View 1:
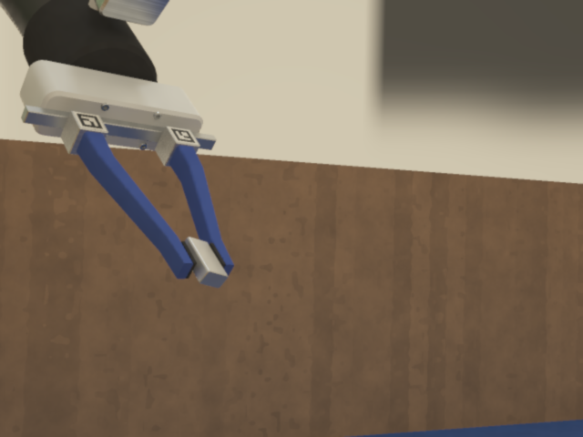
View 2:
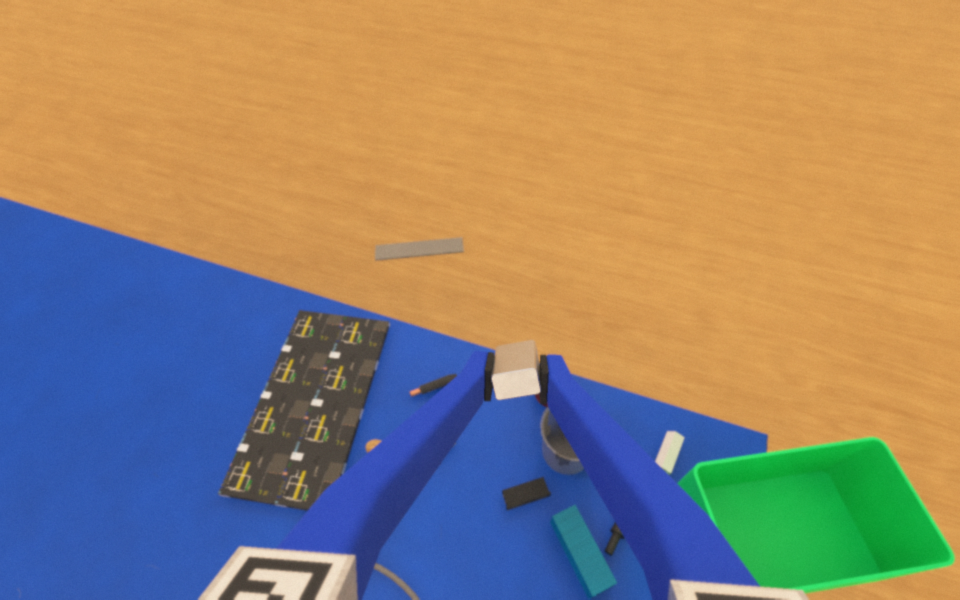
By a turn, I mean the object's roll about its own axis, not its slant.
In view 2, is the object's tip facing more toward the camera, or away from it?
away
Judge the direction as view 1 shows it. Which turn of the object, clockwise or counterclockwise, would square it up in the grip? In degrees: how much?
13° counterclockwise
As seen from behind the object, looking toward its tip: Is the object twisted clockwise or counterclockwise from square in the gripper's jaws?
counterclockwise
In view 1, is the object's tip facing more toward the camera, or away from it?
toward
